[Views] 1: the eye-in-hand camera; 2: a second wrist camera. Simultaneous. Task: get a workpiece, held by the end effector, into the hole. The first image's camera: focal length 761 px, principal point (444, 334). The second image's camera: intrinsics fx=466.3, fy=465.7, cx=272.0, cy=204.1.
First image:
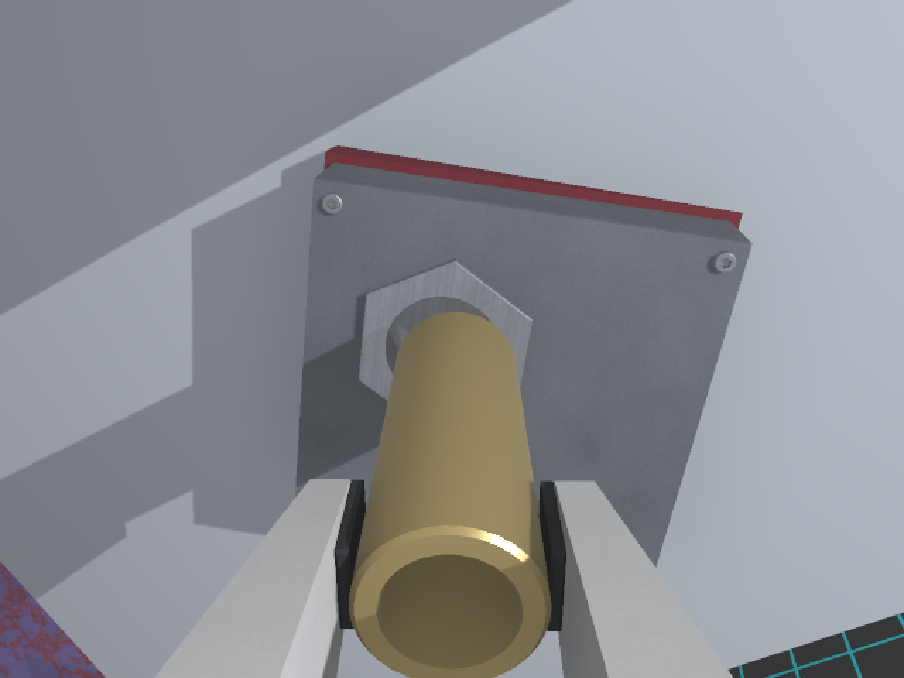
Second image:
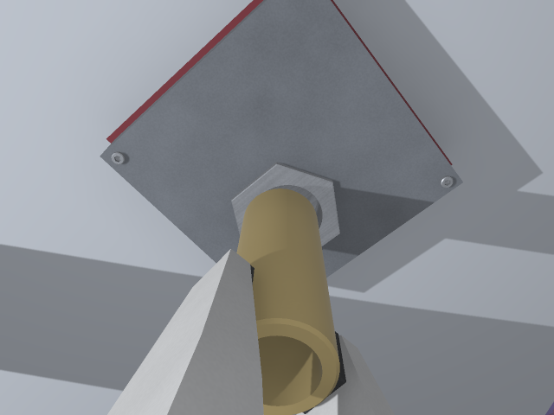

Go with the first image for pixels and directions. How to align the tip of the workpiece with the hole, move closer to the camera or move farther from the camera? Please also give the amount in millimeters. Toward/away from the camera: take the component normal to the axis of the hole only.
farther, 1.0 mm

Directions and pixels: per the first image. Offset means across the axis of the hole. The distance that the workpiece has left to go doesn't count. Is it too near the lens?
Yes

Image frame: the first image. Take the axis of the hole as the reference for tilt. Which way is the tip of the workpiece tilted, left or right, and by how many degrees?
Left, 4 degrees
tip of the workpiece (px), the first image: (455, 368)
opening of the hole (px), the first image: (442, 351)
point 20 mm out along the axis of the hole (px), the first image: (434, 384)
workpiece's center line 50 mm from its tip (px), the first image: (453, 477)
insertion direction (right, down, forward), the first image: [0.10, -0.38, 0.92]
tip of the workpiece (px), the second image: (280, 223)
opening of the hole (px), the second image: (286, 217)
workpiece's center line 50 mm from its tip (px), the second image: (279, 289)
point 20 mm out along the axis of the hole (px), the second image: (289, 240)
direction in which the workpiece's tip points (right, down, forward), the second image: [0.02, -0.39, 0.92]
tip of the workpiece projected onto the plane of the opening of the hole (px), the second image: (279, 211)
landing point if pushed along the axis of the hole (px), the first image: (459, 351)

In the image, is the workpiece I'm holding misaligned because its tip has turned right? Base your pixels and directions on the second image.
Yes

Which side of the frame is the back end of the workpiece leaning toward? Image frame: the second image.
Left

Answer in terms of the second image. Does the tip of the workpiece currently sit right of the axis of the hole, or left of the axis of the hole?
left

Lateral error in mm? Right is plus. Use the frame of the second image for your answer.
-3.0 mm
